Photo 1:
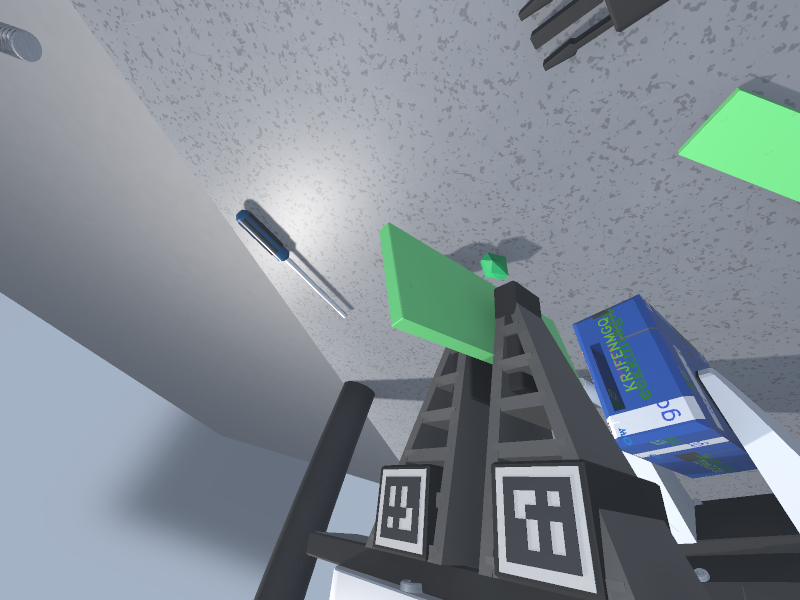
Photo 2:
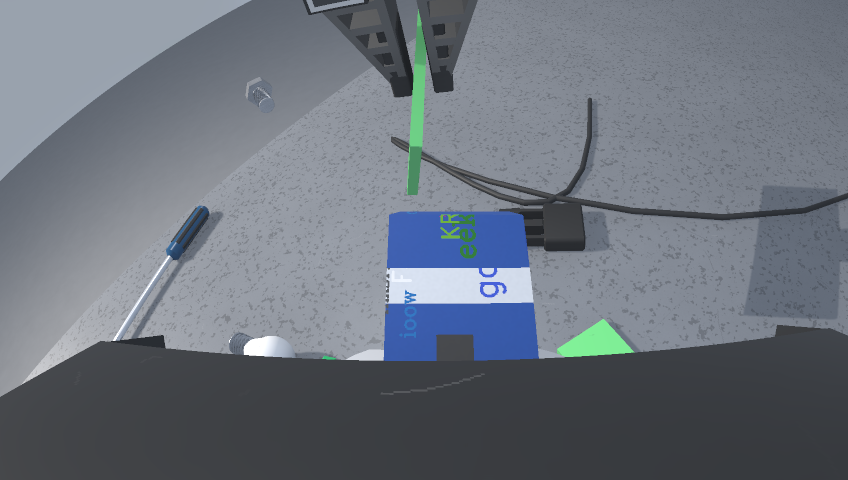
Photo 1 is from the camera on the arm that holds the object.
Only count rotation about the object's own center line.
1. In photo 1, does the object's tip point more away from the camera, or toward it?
away
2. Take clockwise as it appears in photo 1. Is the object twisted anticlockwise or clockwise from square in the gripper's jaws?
anticlockwise
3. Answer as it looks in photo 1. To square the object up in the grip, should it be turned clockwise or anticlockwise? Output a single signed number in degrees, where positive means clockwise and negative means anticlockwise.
+12
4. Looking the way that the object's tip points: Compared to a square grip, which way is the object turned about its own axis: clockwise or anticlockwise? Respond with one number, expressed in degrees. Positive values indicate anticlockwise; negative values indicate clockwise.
+12
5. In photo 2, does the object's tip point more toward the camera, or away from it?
toward
